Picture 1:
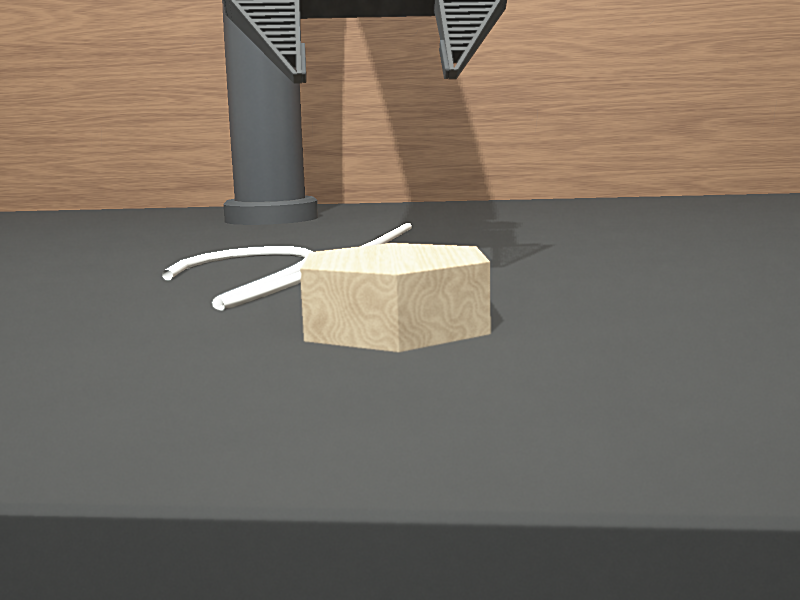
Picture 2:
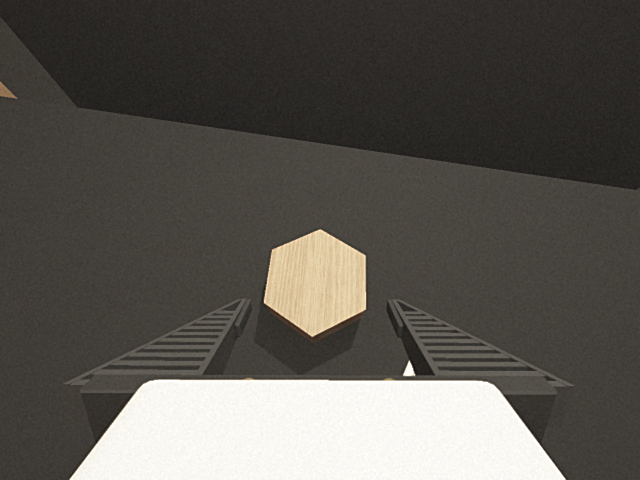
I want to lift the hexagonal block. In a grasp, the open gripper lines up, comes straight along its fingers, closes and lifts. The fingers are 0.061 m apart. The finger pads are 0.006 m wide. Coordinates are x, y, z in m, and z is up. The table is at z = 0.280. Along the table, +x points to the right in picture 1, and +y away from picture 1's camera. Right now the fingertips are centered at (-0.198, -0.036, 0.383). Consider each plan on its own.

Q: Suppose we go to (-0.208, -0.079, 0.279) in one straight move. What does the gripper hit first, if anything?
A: The hexagonal block

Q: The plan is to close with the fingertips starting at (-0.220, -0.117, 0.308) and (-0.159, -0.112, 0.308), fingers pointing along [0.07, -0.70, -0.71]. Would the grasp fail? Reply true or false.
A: true

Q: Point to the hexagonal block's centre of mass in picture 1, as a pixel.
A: (395, 291)
